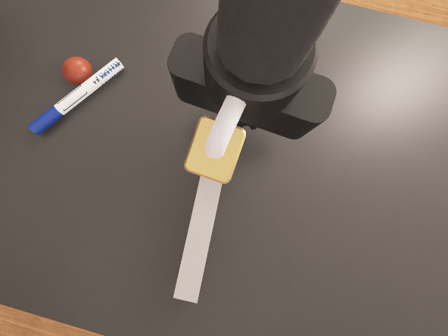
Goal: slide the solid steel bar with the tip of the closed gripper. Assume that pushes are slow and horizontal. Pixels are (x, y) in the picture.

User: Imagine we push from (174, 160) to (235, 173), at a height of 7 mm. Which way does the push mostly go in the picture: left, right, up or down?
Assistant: right

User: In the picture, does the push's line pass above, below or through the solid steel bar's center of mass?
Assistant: Above it

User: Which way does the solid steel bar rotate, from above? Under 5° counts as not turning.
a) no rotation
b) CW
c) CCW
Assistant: b
